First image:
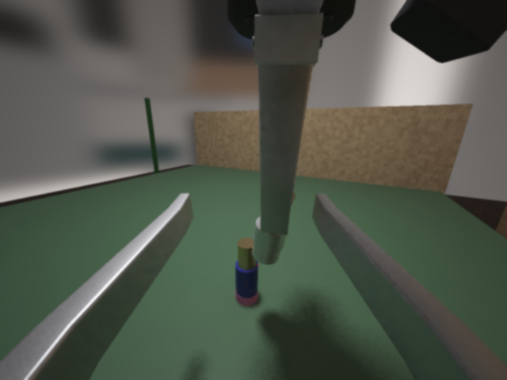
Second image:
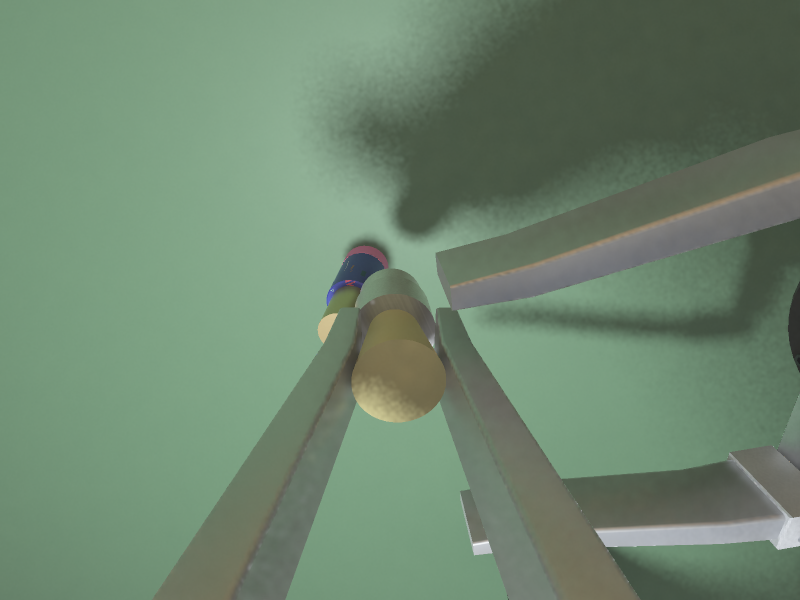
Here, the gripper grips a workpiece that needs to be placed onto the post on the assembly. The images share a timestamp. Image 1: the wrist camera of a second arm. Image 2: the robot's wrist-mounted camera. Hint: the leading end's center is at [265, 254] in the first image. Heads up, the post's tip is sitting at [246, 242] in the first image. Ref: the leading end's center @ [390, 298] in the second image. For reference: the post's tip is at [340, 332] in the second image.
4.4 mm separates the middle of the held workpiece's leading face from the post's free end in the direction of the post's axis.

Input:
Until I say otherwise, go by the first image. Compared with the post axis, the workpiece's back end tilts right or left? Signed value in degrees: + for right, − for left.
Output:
+7
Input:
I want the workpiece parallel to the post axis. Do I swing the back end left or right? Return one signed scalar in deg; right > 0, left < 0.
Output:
-7
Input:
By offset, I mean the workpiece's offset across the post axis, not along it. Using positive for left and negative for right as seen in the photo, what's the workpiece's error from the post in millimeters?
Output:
-17.8 mm
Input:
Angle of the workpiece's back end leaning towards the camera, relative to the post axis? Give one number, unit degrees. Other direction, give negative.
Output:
+9
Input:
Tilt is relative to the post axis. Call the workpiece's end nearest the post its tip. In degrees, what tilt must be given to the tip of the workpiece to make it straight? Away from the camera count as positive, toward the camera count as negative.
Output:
-9°
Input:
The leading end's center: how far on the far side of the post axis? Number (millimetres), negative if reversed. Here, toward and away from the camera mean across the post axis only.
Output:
-24.5
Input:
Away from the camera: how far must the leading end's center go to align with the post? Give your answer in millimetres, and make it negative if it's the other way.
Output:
+24.5
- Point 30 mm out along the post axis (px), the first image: [247, 215]
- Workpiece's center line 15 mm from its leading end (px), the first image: [268, 241]
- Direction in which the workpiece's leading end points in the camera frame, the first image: [-0.14, 0.88, 0.45]
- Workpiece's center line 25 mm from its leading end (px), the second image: [393, 323]
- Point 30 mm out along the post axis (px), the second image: [322, 377]
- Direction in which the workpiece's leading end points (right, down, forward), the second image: [-0.05, -0.35, 0.94]
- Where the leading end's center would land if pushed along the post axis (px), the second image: [392, 292]
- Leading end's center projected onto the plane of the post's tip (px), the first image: [265, 258]
